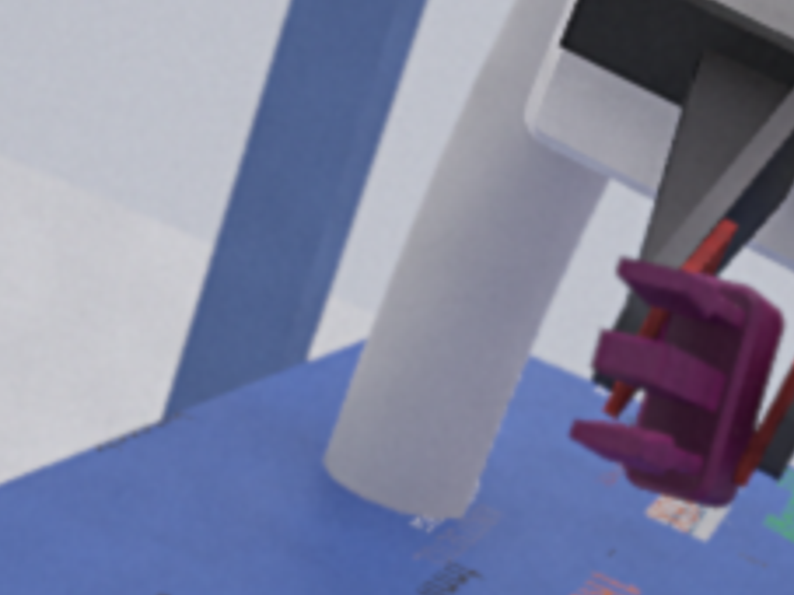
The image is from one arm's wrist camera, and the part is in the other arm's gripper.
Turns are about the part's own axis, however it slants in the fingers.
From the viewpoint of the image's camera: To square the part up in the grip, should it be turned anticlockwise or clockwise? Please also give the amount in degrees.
clockwise, 13°
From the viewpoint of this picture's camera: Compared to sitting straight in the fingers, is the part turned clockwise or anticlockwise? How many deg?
anticlockwise, 13°
